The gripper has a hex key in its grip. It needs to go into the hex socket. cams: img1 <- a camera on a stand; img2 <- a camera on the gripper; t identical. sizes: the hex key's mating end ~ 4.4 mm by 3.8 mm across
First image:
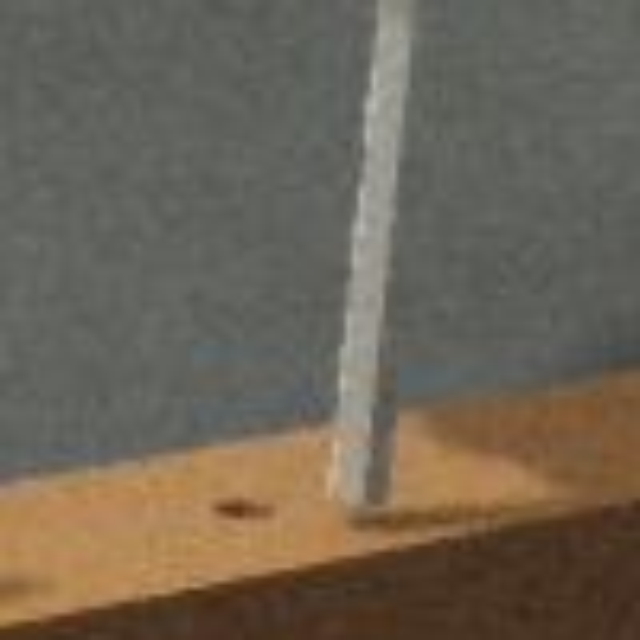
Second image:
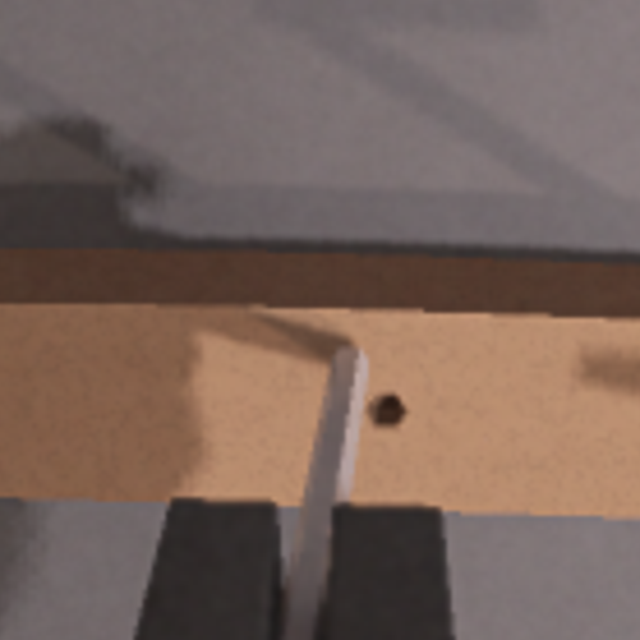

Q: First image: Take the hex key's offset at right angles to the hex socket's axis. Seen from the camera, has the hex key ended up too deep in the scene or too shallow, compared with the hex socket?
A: Too shallow
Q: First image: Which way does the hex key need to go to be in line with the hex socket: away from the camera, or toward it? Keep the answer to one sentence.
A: It needs to go away from the camera.
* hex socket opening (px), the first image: [248, 507]
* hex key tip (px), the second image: [350, 361]
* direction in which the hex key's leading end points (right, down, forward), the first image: [-0.14, 0.97, 0.21]
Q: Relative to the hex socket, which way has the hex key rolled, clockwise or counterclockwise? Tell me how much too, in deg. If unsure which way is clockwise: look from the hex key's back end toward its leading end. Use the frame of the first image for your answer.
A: Unclear from this view: probably between 7° clockwise and 24° counterclockwise. A closer look or another angle would help.
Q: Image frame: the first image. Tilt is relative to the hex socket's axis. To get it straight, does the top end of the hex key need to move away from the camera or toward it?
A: Away
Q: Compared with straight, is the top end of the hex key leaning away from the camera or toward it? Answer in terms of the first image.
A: Toward
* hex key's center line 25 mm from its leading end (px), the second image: [334, 452]
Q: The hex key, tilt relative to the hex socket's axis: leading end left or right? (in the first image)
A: left
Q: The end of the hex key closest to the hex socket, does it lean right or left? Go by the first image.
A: It leans left.
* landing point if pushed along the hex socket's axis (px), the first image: [356, 524]
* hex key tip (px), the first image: [357, 499]
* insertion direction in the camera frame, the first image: [-0.09, 0.98, 0.19]
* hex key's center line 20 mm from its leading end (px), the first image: [386, 225]
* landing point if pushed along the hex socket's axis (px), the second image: [351, 355]
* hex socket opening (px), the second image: [385, 411]
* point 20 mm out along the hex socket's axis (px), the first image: [263, 231]
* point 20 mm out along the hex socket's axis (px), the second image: [379, 495]
